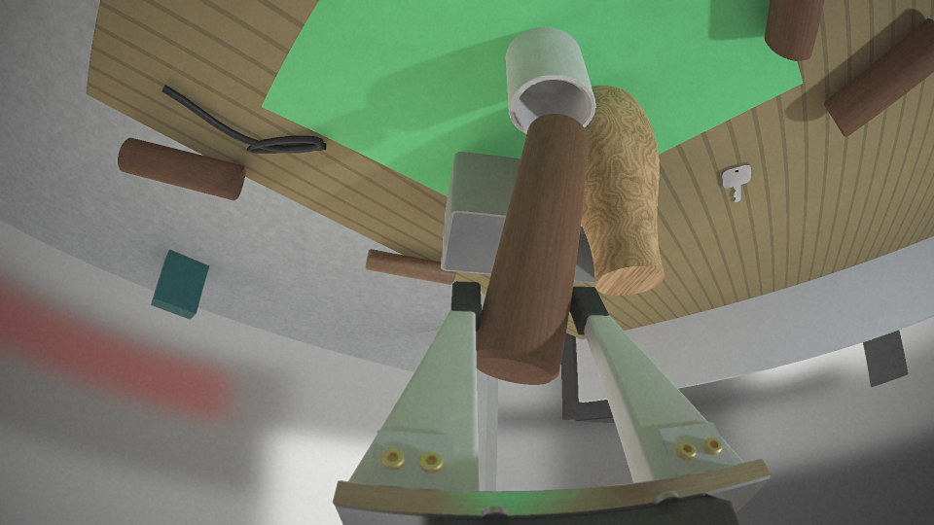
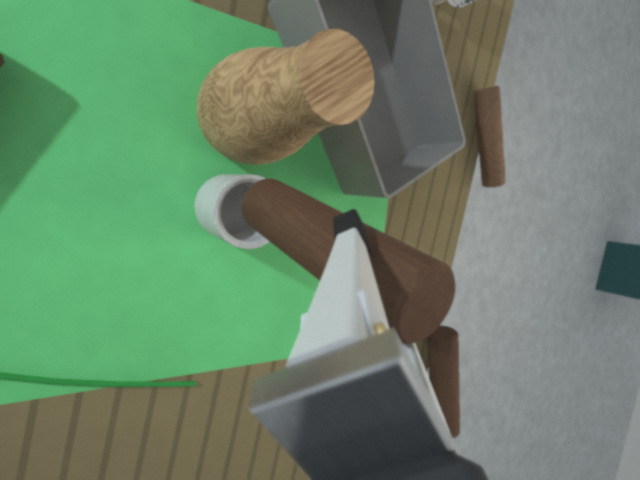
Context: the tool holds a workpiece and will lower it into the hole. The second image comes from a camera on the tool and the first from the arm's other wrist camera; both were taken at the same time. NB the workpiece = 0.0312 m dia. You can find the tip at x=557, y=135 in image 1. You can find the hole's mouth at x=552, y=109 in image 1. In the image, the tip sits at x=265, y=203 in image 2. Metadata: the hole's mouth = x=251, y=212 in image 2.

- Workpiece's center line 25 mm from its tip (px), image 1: x=552, y=169
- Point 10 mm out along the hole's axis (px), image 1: x=554, y=123
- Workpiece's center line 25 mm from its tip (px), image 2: x=286, y=217
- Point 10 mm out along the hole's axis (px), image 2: x=257, y=214
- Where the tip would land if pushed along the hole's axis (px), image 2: x=257, y=202
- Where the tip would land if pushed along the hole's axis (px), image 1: x=555, y=119
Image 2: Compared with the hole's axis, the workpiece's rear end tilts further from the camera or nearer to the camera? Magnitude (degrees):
7° further
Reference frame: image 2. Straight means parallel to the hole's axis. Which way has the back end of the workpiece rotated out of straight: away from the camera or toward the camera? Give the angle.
Away from the camera, 7°
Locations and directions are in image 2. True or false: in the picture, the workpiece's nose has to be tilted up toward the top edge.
False
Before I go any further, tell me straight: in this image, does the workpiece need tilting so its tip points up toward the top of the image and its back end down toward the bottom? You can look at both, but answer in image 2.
No
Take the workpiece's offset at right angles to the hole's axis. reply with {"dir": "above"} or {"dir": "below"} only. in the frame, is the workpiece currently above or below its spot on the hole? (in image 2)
{"dir": "above"}
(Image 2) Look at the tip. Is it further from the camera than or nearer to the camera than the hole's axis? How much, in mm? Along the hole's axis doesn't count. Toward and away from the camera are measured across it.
3 mm further
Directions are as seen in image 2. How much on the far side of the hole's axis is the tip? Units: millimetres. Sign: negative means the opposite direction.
3
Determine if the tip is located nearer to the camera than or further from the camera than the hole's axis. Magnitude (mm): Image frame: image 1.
7 mm further
